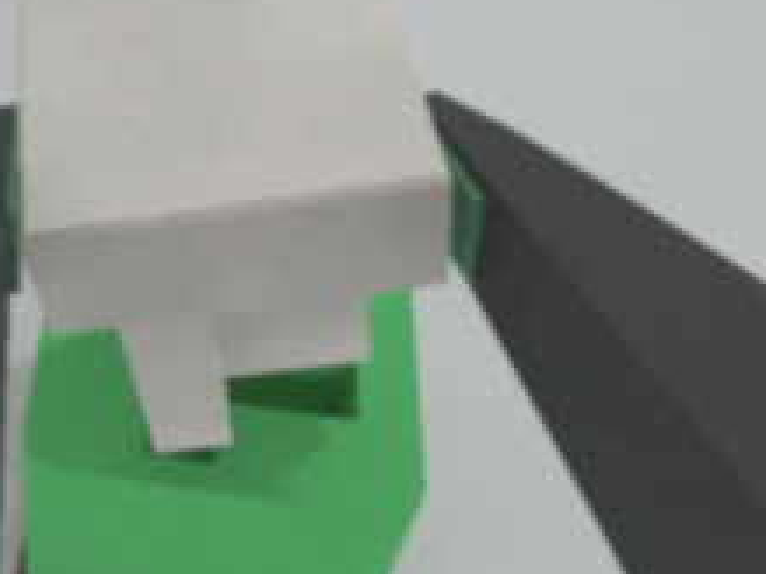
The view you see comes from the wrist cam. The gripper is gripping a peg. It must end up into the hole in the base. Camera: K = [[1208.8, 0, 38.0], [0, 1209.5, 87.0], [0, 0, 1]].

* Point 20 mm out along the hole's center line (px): (267, 313)
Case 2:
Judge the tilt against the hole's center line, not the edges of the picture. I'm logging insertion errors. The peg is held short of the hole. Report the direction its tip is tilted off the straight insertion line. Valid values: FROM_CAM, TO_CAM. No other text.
FROM_CAM
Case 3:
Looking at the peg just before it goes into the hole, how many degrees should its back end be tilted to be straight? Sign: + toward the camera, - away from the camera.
-4.8°
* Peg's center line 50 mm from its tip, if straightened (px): (294, 156)
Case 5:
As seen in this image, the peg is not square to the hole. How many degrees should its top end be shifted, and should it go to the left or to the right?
11.4 degrees, to the right
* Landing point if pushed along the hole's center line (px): (246, 386)
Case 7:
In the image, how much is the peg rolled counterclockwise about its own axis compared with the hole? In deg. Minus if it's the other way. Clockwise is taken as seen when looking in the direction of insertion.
9.4
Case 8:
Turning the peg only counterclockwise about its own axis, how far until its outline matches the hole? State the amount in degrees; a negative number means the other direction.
-9.4
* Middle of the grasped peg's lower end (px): (255, 345)
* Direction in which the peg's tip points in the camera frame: [0.22, 0.69, 0.69]
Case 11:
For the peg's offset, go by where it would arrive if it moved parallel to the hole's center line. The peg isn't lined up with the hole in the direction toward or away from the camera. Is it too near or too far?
Too near
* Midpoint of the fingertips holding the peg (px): (208, 130)
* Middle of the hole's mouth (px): (253, 376)
